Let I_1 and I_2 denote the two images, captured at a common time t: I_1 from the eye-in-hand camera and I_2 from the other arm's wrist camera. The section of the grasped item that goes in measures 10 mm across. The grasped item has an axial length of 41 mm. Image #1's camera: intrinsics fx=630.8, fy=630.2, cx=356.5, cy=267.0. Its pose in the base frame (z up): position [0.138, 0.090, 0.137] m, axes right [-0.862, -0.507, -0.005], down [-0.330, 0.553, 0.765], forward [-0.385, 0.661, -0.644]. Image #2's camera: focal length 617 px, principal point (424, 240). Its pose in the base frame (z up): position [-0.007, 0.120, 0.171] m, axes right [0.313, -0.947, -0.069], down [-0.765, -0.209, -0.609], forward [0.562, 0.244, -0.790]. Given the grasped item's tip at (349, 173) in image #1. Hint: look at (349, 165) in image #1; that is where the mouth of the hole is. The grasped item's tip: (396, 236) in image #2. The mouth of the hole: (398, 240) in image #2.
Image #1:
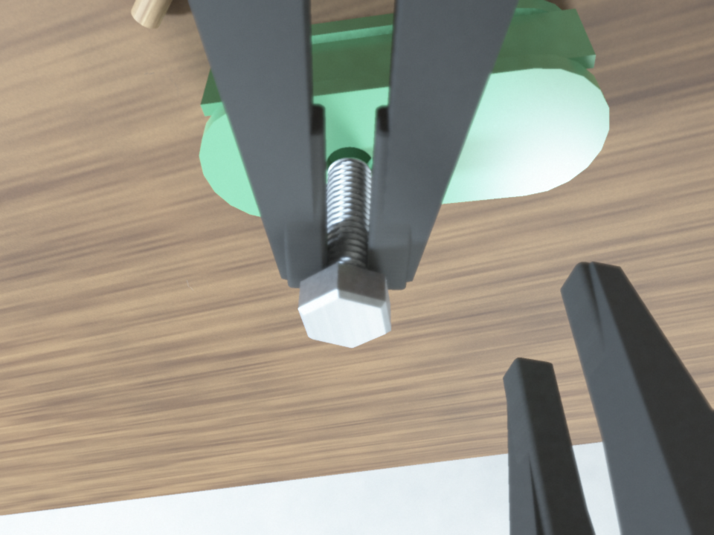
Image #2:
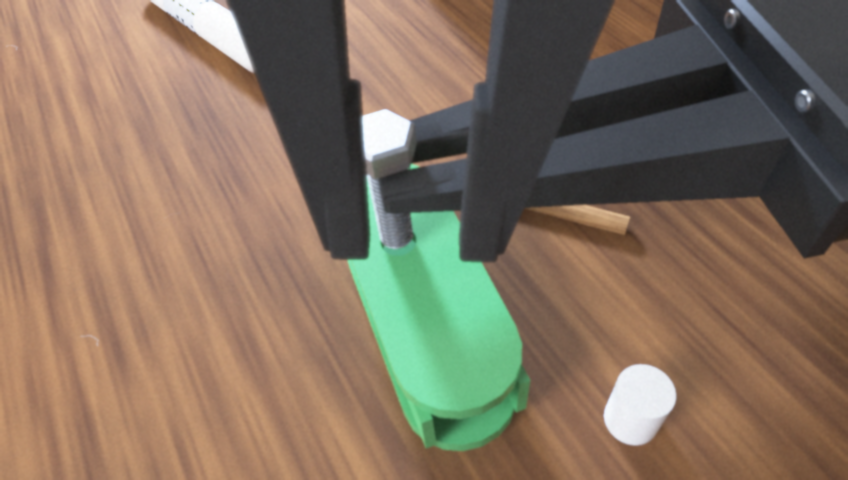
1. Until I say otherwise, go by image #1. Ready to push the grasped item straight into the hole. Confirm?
Yes. It's lined up and straight, so guide it straight in.

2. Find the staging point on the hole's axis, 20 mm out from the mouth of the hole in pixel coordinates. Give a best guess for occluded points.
(348, 231)

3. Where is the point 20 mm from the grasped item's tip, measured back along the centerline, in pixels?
(347, 240)

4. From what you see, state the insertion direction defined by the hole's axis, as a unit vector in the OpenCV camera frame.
[0.01, -0.77, 0.64]

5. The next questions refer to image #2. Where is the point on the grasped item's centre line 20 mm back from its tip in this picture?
(388, 189)

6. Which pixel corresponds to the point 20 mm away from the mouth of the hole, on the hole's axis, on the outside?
(390, 195)

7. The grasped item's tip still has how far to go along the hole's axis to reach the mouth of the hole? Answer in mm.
2.3 mm

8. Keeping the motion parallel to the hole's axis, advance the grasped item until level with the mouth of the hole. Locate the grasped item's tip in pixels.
(397, 241)

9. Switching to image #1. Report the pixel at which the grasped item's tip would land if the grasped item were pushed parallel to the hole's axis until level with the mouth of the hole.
(349, 166)
